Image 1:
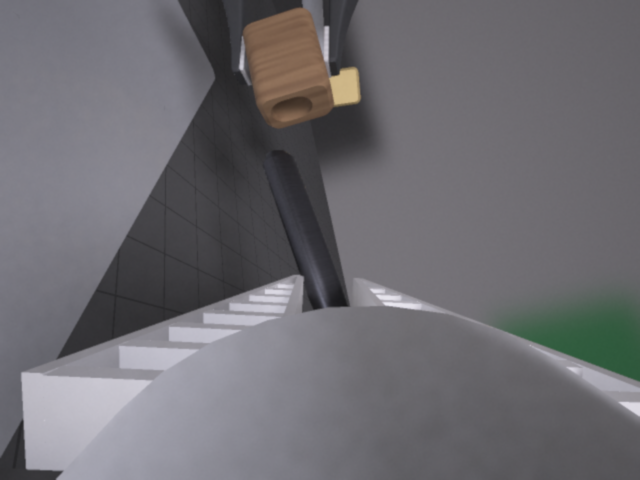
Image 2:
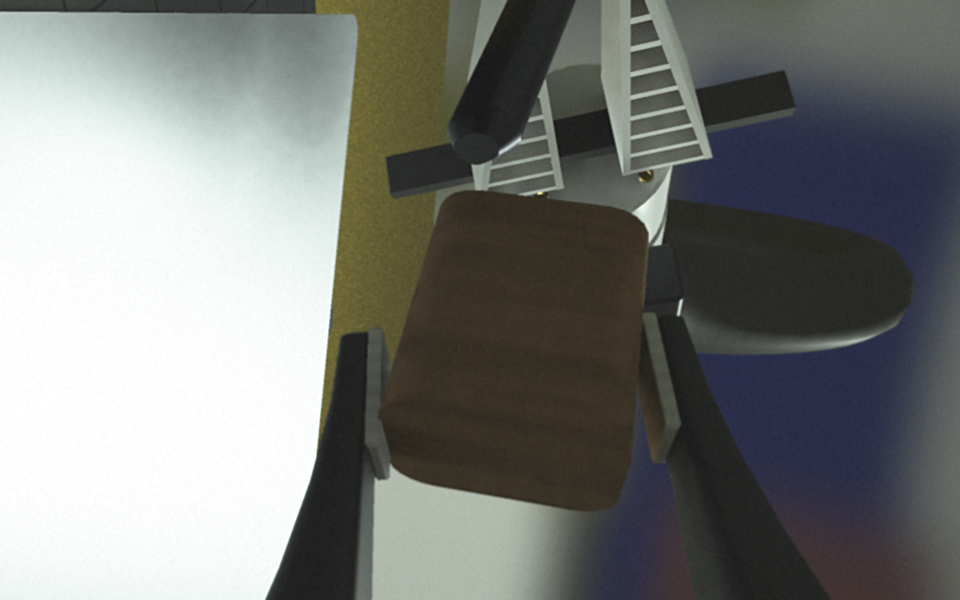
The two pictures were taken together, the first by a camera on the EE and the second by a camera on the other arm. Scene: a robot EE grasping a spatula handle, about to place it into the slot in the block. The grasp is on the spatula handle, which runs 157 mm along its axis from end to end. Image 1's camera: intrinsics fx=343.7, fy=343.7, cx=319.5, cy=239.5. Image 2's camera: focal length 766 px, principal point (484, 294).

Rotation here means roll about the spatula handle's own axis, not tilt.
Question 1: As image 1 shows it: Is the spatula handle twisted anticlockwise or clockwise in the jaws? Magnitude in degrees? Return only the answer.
29° clockwise
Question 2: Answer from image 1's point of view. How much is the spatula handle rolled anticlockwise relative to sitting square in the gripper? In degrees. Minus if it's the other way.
-29
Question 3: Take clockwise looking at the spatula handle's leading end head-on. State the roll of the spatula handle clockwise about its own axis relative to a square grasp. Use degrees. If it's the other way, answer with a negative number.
-29
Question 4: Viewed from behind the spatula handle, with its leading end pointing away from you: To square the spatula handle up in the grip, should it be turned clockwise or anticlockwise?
Anticlockwise
